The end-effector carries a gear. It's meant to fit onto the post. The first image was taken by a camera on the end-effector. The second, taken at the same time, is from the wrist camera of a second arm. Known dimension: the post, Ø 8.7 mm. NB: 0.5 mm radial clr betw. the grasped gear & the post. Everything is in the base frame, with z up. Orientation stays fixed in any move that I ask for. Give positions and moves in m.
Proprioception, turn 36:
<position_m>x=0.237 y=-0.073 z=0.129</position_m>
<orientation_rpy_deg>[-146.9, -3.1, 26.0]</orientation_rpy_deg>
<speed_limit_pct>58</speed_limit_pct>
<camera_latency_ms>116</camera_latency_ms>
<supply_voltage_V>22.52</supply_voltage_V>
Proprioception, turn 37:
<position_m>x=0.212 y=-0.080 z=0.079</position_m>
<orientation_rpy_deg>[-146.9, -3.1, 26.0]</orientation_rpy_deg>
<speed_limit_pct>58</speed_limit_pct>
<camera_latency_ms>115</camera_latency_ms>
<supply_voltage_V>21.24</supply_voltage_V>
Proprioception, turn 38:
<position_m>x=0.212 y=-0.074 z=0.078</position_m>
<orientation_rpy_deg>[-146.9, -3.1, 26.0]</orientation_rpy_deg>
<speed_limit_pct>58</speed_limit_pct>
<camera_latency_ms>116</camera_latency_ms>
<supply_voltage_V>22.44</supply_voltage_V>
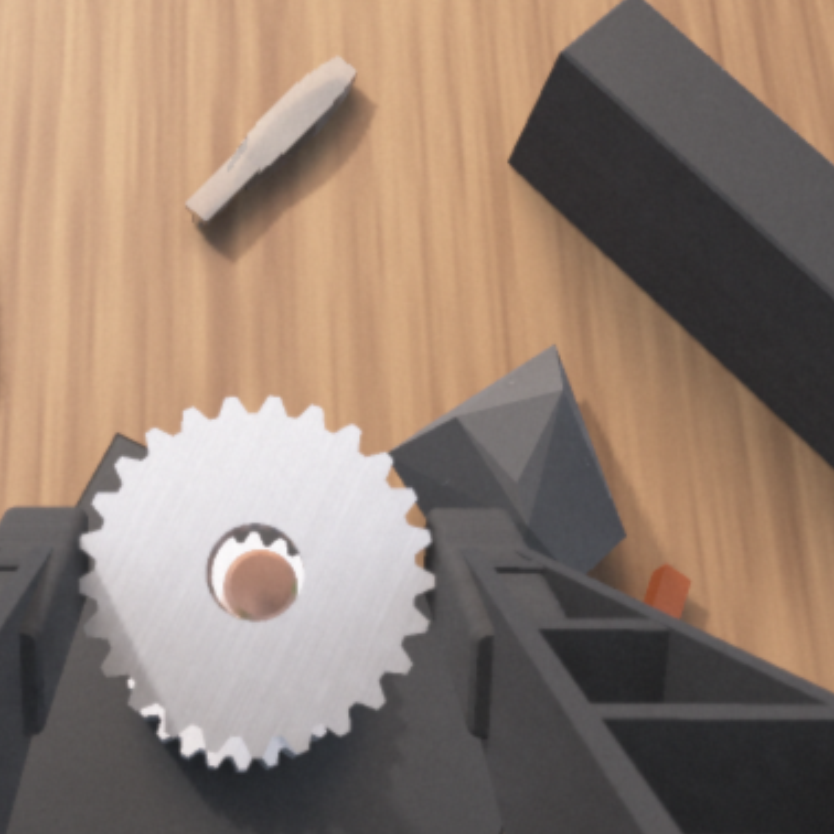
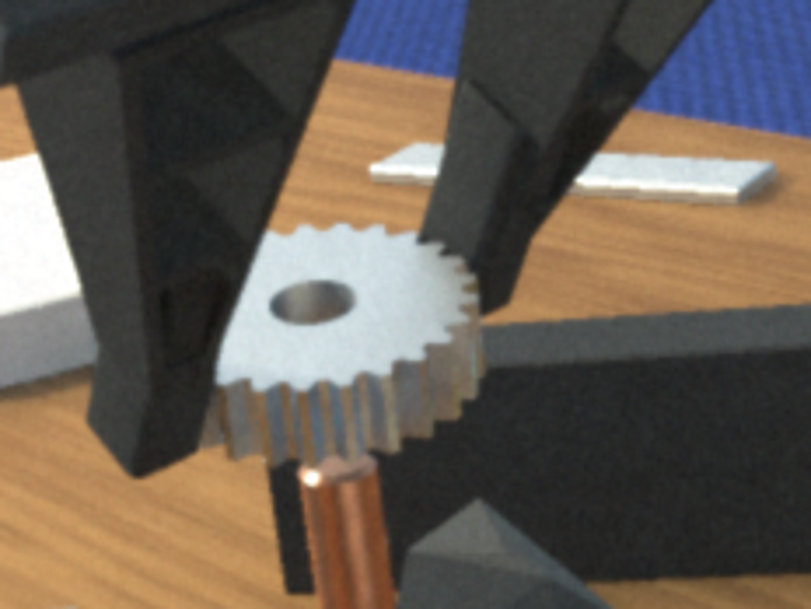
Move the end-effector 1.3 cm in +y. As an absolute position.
x=0.212 y=-0.061 z=0.078
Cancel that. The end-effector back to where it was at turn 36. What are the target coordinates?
x=0.237 y=-0.073 z=0.129
